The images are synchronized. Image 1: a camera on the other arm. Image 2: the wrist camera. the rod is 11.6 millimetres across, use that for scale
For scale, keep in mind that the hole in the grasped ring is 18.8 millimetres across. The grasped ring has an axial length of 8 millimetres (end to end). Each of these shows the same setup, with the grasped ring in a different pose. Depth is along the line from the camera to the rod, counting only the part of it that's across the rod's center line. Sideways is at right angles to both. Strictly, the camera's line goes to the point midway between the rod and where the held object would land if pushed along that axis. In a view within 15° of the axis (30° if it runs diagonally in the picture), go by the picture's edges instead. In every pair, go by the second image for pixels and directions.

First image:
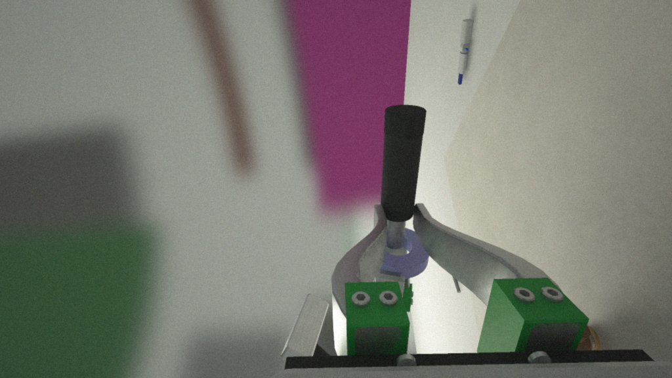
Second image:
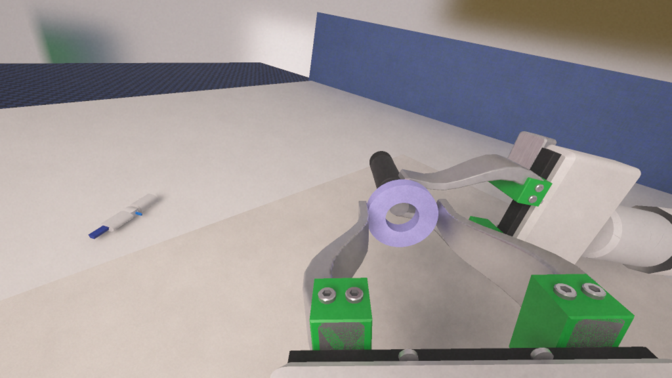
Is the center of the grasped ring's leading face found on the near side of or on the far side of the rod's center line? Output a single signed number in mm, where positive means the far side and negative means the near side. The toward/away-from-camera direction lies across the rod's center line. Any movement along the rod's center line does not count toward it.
1.7

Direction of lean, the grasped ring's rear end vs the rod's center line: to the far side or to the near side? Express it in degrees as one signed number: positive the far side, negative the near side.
0

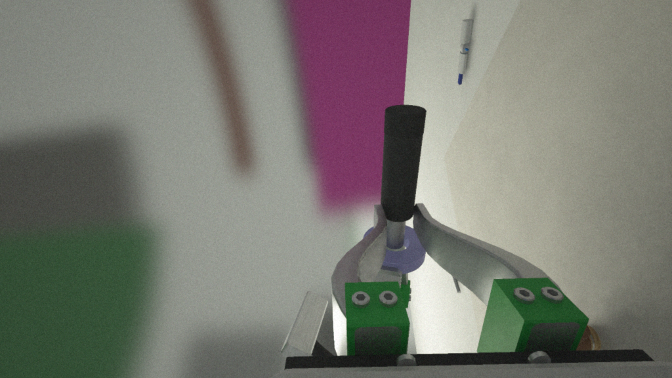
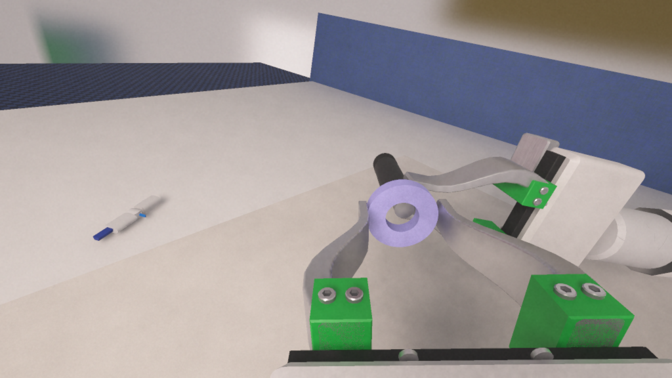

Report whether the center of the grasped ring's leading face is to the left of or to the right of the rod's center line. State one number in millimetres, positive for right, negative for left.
-2.8

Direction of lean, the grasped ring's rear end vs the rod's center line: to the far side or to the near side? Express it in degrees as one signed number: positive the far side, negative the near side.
0

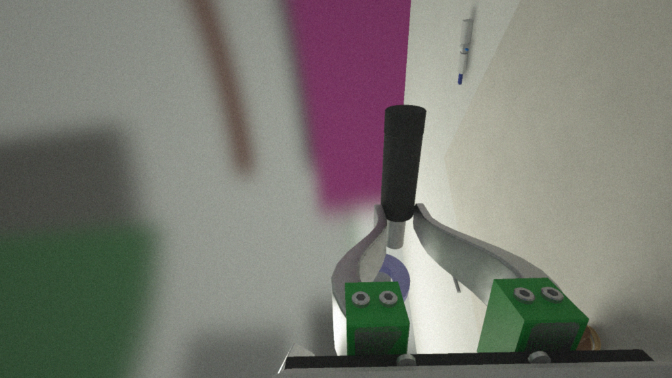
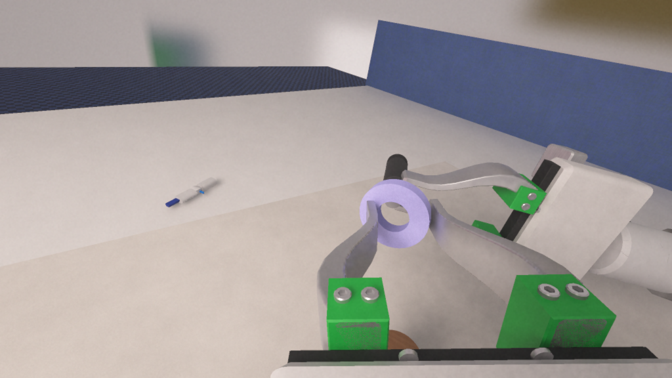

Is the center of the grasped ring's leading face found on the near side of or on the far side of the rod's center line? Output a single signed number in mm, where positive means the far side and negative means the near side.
-7.2

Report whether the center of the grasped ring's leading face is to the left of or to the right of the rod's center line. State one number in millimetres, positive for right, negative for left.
2.8

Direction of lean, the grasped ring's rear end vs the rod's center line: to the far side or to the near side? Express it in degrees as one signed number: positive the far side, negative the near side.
-1

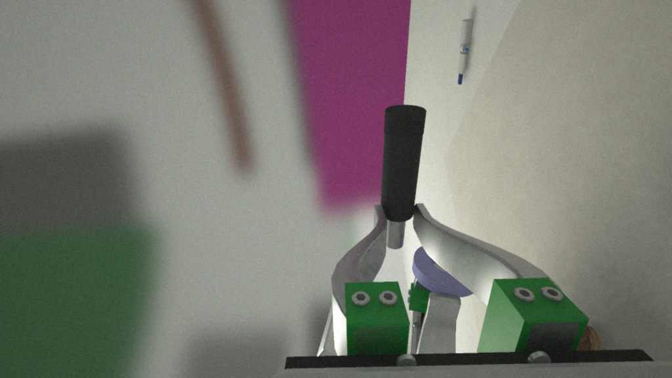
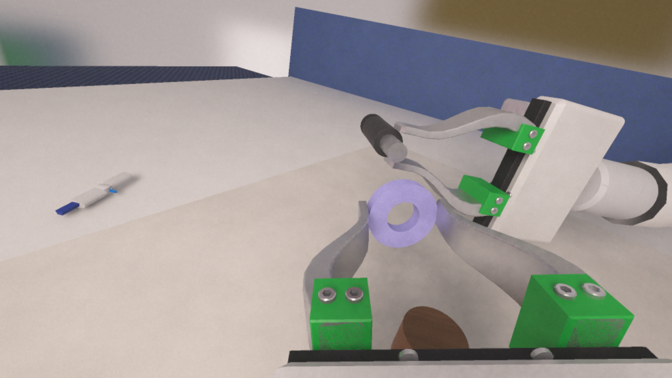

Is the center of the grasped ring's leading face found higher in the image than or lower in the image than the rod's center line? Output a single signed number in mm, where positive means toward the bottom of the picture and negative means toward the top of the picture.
32.8

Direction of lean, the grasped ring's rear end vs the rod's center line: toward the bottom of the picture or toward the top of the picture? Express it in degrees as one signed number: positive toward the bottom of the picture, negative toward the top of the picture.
-1

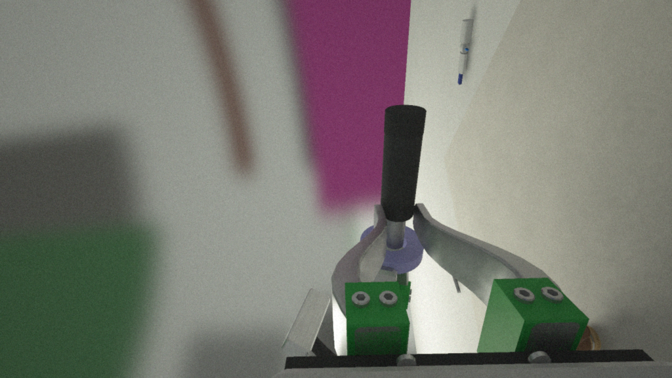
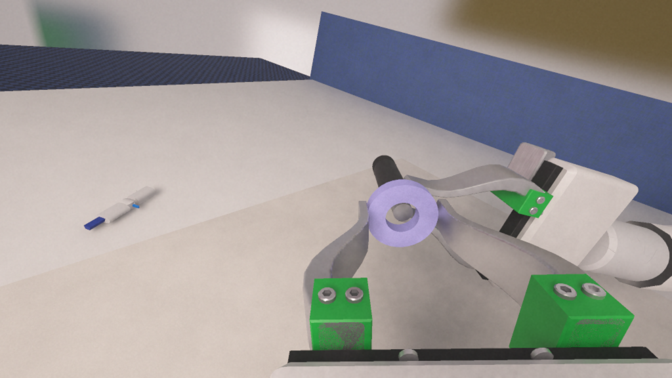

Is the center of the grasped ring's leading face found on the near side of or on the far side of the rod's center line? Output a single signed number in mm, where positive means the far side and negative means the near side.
-2.6

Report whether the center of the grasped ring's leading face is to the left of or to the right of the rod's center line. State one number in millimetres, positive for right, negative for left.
-1.4

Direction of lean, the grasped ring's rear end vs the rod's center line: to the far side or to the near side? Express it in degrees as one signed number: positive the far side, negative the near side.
0

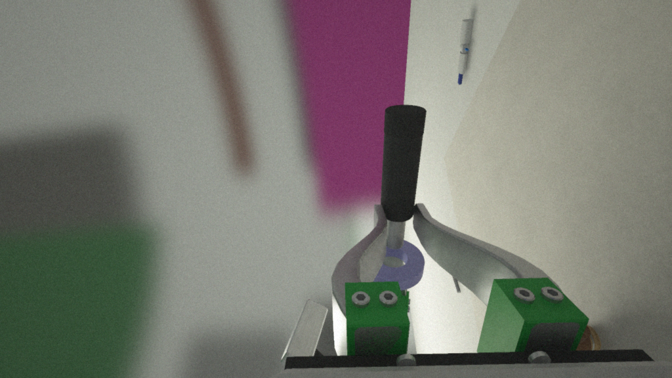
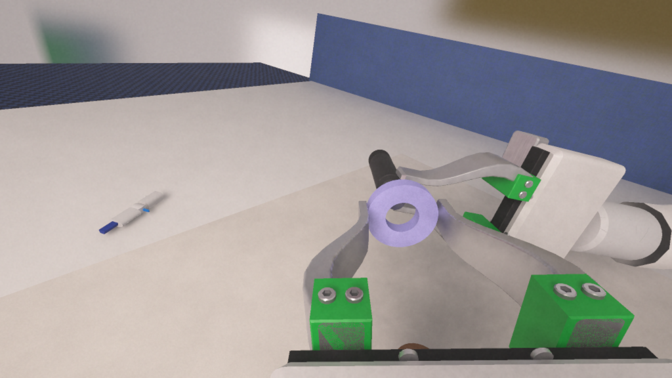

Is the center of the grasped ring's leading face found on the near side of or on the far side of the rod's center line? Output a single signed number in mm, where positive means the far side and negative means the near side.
0.0

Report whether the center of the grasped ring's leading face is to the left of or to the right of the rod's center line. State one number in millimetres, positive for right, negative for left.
0.0

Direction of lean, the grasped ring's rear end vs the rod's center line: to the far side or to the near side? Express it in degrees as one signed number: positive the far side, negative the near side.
0
